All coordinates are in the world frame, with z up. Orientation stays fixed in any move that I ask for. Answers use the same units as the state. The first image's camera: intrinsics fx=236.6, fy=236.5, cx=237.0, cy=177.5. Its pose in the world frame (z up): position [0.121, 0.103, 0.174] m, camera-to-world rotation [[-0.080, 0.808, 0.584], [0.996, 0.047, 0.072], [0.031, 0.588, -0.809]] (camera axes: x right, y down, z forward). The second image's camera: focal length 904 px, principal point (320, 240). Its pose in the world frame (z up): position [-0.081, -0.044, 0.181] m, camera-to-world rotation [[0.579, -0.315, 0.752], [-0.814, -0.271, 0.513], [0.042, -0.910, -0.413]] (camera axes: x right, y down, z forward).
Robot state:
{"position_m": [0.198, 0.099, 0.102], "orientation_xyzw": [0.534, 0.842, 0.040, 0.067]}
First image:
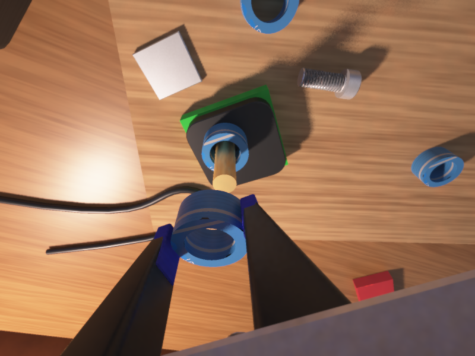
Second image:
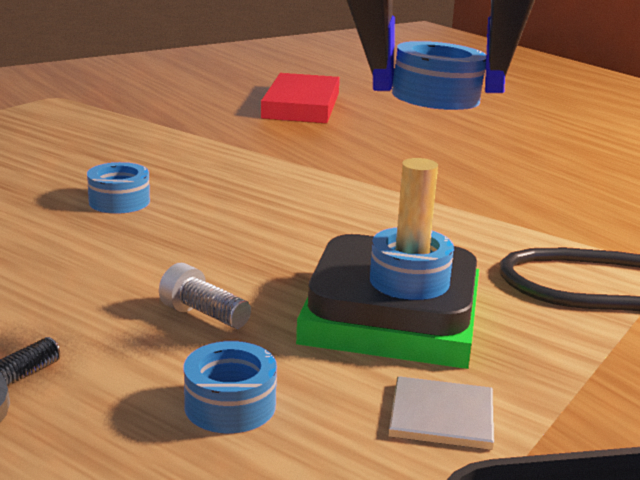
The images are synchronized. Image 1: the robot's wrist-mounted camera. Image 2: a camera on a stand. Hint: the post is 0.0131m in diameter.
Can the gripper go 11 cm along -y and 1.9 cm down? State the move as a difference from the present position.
[0.000, -0.110, -0.019]

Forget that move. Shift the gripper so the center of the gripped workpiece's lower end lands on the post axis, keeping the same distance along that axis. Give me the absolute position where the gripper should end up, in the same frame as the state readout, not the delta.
[0.201, 0.104, 0.102]
